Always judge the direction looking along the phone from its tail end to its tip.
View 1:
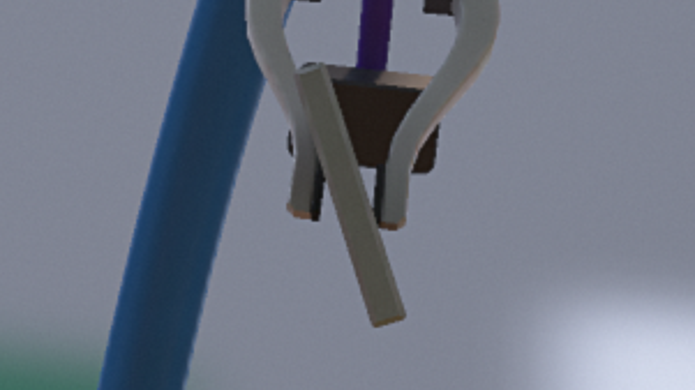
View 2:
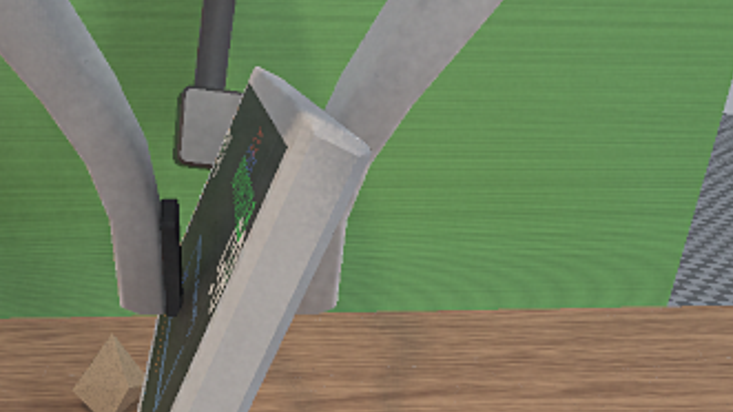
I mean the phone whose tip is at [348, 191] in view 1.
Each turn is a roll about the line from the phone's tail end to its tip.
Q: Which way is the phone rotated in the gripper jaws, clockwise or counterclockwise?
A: Clockwise

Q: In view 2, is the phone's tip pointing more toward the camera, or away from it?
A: Away

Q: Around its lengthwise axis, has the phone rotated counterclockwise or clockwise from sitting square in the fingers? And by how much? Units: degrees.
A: 24° clockwise
